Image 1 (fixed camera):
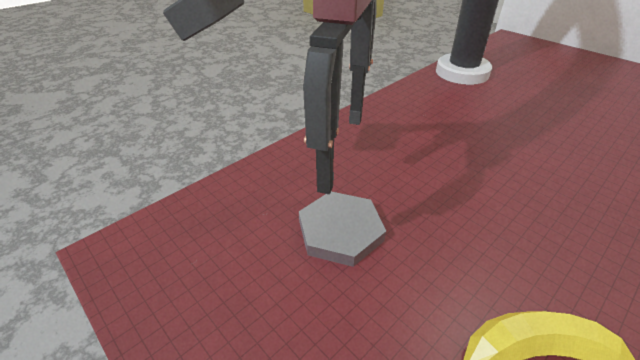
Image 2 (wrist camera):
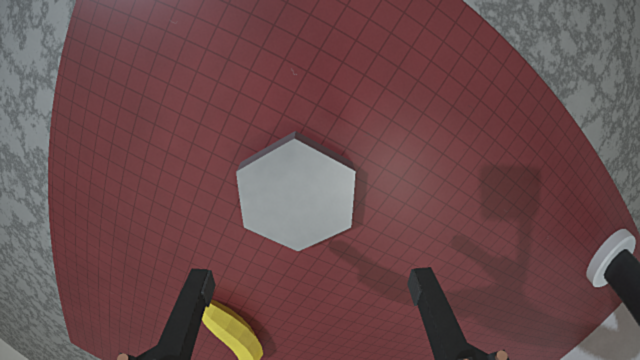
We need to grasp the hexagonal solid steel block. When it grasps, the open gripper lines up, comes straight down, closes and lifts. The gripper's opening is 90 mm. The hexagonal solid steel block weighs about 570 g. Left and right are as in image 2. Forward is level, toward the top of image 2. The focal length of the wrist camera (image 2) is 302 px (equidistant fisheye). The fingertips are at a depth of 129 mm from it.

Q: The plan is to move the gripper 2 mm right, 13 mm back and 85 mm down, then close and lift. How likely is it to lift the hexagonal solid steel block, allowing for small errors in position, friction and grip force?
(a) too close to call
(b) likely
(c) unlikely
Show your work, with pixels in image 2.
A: Open fingertips: (250, 203) and (377, 203)
Their height above the table: 5 mm
Way in: a finger hits the hexagonal solid steel block at (248, 216).
Answer: c

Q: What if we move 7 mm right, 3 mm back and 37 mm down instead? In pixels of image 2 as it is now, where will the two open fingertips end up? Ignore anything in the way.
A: (242, 233) and (402, 232)

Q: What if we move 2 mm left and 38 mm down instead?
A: (226, 228) and (387, 227)

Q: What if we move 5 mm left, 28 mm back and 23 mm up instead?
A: (208, 349) and (398, 350)

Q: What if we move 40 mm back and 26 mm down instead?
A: (238, 292) and (386, 291)

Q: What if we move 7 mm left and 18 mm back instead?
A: (208, 301) and (388, 302)

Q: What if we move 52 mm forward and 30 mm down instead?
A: (210, 146) and (408, 145)

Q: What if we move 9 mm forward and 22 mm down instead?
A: (221, 233) and (401, 233)

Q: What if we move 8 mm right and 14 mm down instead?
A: (235, 257) and (415, 255)
